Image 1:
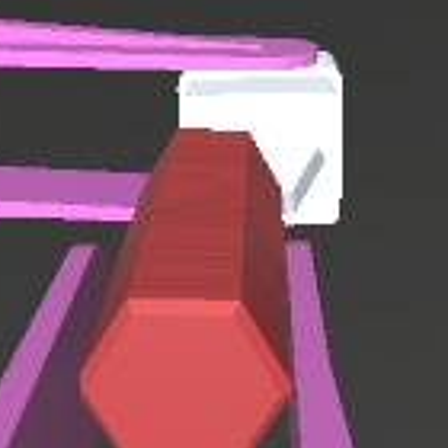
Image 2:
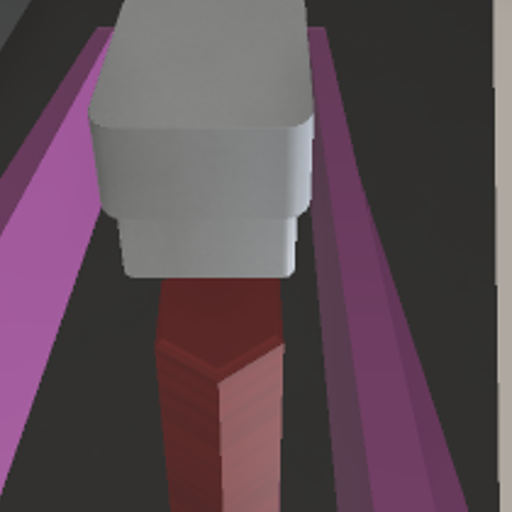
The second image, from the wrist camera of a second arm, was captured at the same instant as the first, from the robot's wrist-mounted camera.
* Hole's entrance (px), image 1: [261, 161]
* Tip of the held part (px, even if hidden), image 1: [213, 183]
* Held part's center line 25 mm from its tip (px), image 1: [201, 263]
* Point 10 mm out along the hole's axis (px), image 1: [262, 184]
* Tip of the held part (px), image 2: [219, 306]
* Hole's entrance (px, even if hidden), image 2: [215, 202]
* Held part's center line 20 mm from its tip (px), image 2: [223, 401]
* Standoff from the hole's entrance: 11.1 mm
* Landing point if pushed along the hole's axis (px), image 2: [217, 245]
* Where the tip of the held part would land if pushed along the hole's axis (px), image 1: [216, 158]
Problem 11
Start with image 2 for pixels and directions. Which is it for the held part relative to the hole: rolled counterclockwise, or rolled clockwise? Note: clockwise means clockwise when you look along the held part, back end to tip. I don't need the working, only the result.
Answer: Clockwise
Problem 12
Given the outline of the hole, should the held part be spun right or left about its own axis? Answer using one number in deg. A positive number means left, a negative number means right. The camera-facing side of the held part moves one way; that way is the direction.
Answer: 2
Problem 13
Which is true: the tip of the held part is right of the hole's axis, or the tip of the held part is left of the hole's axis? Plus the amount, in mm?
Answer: 0.0 mm
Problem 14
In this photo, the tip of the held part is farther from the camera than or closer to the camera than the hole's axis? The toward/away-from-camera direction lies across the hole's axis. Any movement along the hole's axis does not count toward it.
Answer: Closer
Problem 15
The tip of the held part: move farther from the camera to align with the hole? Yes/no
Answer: Yes
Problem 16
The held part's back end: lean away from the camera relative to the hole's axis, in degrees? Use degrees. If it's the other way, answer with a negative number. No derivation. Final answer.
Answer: 0
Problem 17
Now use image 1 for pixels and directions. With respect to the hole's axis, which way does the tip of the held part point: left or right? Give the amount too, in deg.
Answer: 0°
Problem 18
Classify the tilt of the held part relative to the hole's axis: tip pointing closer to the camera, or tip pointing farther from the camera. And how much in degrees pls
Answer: 0°
